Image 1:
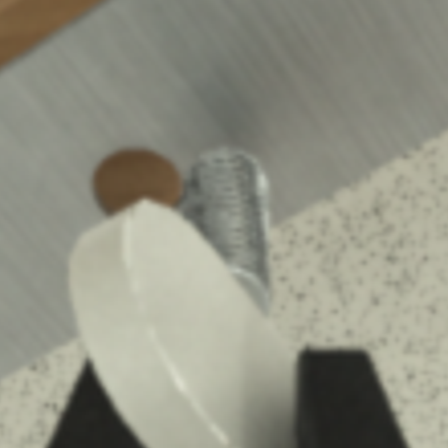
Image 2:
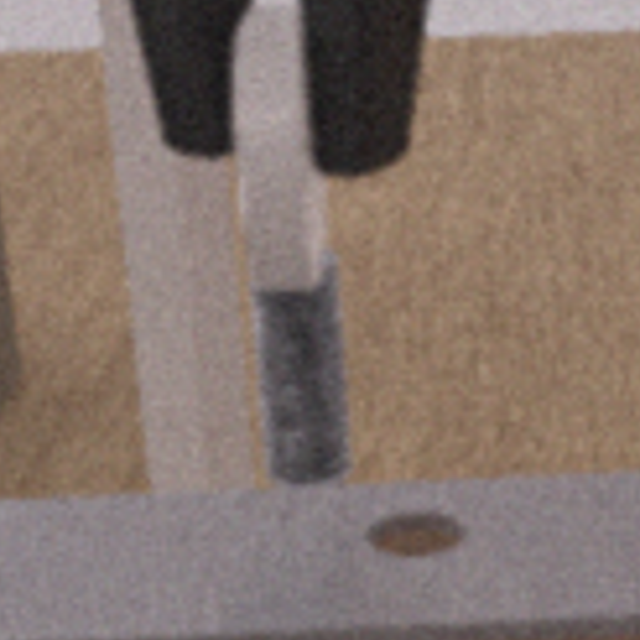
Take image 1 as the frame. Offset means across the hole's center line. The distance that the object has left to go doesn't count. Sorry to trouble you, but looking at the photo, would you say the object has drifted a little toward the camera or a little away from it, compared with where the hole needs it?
toward

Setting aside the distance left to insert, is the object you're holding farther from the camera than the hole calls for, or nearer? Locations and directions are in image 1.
Nearer

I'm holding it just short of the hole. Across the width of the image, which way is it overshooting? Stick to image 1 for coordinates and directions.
To the right.

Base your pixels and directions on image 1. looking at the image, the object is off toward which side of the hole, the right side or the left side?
the right side

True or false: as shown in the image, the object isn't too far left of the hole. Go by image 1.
True
